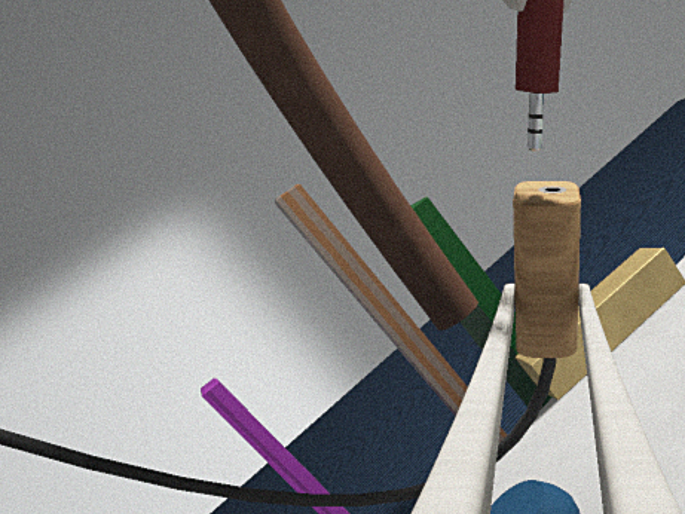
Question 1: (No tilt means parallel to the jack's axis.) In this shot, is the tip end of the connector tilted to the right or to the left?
It's tilted to the left.
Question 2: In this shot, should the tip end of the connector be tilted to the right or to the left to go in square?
It should be tilted to the right.
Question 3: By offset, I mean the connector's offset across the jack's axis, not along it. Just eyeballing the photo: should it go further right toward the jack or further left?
It should go further right.
